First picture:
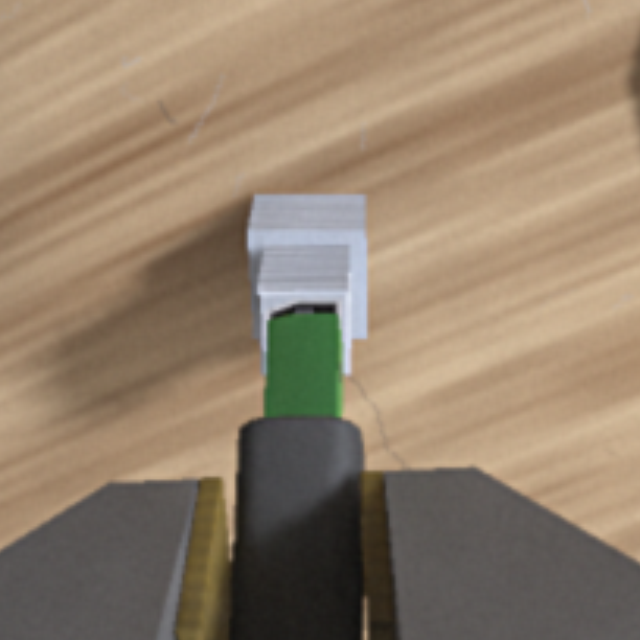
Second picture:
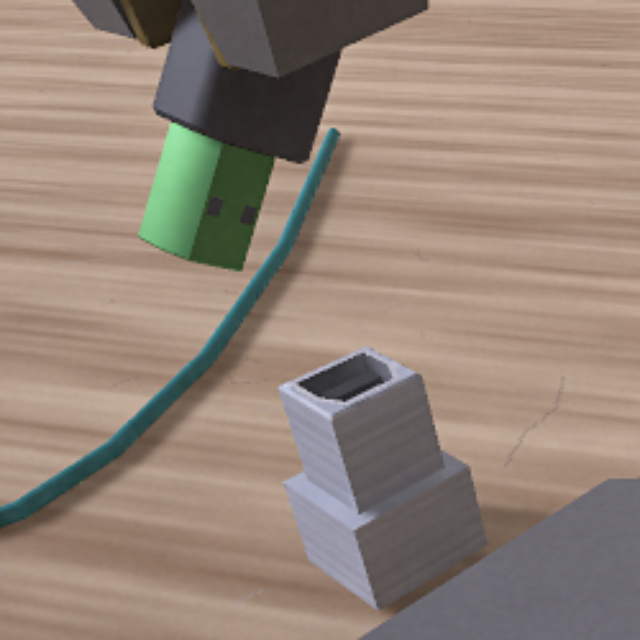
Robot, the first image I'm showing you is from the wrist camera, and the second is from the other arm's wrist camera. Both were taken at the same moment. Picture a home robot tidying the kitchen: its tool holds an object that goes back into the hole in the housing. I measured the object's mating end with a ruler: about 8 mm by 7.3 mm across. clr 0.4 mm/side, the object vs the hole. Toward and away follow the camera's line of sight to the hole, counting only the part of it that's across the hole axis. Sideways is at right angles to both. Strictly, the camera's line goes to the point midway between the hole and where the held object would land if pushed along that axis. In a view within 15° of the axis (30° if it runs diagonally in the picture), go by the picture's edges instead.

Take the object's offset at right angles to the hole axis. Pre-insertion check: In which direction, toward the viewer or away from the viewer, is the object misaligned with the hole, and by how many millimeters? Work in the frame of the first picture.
Toward the viewer, 11.3 mm
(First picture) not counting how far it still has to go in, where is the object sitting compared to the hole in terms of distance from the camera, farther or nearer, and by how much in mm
nearer, 11.3 mm
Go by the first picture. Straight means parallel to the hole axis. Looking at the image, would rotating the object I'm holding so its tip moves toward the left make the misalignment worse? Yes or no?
Yes
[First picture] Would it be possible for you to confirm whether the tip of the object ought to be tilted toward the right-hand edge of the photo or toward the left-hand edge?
It ought to be tilted toward the right-hand edge.
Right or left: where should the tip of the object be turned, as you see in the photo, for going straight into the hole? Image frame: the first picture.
right
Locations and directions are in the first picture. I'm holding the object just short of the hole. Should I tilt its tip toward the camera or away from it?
Away from the camera.
